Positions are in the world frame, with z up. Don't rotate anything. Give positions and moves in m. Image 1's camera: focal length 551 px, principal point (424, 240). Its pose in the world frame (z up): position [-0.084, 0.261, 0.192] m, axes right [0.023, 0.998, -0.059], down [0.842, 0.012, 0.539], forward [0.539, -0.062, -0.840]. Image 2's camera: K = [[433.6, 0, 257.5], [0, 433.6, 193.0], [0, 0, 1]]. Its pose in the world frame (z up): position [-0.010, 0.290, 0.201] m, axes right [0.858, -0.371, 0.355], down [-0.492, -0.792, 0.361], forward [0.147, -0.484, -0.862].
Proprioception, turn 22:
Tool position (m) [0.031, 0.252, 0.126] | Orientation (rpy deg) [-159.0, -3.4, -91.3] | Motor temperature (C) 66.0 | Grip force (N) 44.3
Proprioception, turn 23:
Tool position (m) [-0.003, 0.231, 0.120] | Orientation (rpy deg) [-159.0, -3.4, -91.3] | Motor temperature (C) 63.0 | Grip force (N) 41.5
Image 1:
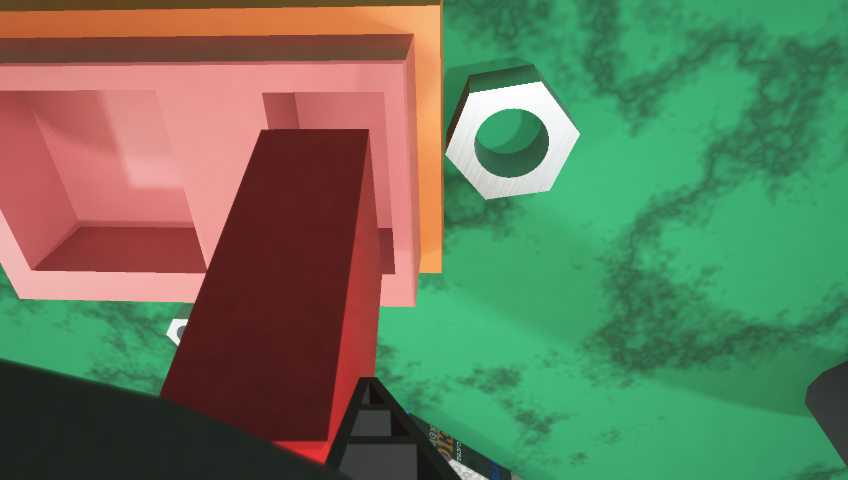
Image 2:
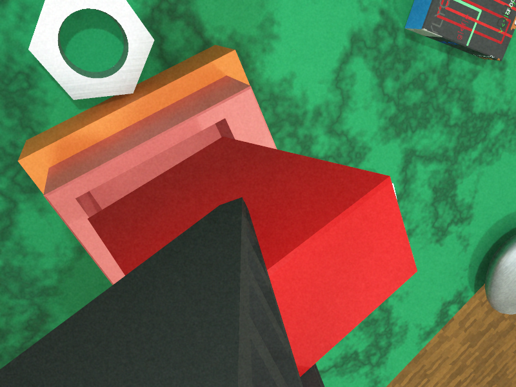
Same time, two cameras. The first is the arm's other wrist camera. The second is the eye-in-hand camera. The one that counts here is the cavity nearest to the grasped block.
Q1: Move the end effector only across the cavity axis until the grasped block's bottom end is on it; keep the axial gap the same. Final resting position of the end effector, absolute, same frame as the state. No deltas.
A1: [-0.002, 0.230, 0.120]

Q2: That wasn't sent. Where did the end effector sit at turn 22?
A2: [0.031, 0.252, 0.126]
